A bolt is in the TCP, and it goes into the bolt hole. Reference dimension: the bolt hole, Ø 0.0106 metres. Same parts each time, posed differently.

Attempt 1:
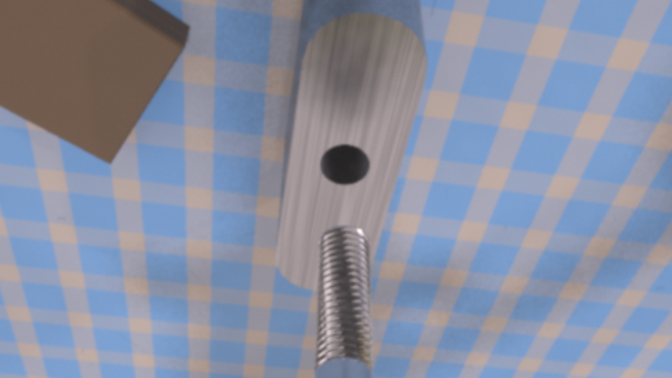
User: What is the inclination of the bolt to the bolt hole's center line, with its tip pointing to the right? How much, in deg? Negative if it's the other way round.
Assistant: 0
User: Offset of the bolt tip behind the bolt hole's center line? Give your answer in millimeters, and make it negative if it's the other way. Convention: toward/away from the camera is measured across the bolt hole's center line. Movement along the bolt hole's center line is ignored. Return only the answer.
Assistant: -0.2
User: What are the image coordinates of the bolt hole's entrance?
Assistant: [344, 165]
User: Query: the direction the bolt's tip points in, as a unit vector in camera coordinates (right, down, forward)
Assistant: [0.00, -0.80, 0.60]

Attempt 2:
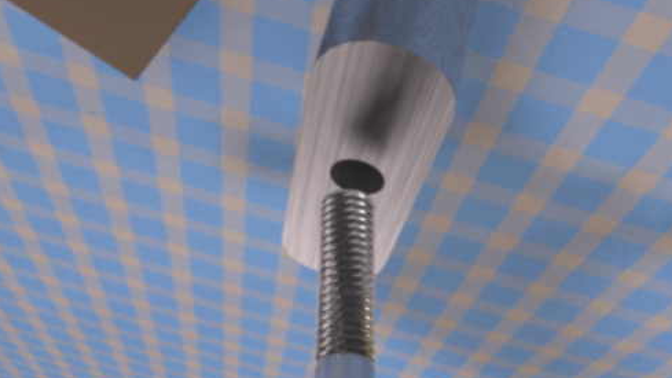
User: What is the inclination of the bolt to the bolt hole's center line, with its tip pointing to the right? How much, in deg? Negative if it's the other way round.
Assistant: -12
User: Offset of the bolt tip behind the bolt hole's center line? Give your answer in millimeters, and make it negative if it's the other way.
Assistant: -2.2
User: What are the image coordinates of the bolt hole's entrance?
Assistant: [357, 177]
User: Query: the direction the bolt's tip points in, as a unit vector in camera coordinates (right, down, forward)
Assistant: [0.01, -0.92, 0.39]

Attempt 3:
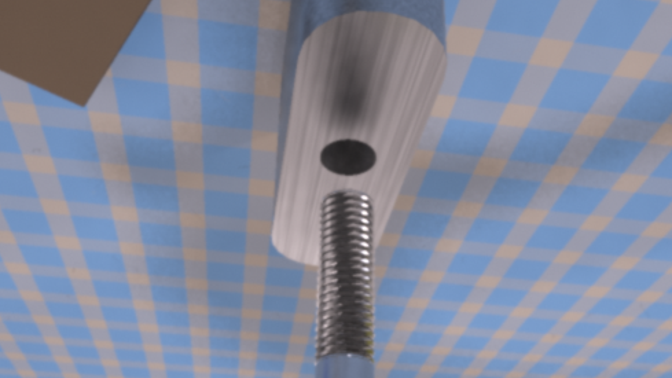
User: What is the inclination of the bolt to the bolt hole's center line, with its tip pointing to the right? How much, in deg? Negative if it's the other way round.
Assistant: 0
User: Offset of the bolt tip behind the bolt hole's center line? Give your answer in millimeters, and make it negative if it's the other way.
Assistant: 0.0
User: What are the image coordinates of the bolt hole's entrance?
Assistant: [348, 158]
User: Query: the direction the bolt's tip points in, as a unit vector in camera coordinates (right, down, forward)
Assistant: [0.01, -0.92, 0.39]

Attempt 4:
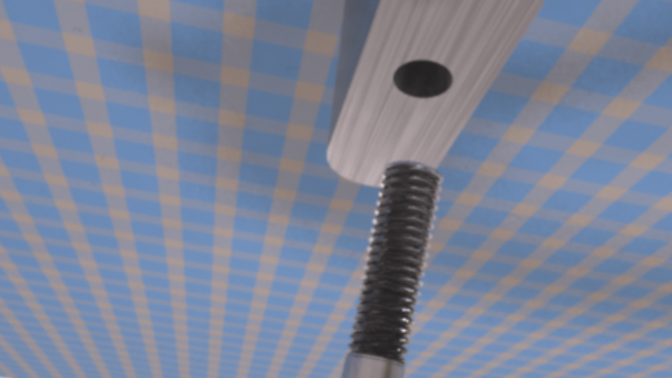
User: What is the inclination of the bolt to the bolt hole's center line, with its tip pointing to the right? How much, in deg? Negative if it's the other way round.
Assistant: 6
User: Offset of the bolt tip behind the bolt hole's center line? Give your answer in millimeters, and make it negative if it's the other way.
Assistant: -4.4
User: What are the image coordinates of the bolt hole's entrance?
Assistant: [422, 79]
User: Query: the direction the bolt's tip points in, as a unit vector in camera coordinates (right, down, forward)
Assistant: [0.20, -0.97, 0.10]

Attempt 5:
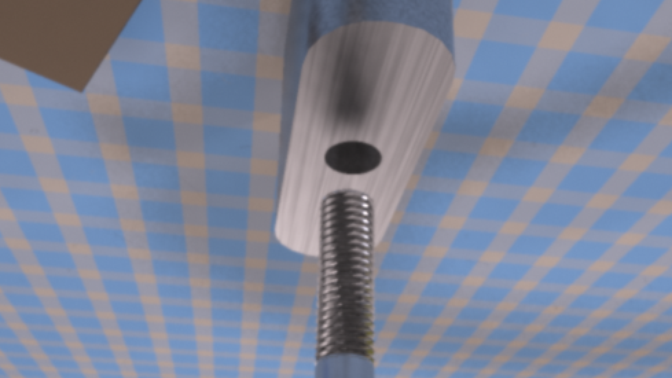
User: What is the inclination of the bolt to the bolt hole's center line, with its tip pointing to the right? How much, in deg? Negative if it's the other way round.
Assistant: 0
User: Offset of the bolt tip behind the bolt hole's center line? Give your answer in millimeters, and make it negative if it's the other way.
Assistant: 1.1
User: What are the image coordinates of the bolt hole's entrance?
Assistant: [353, 158]
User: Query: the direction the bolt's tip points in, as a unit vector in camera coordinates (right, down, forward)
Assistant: [0.01, -0.92, 0.39]
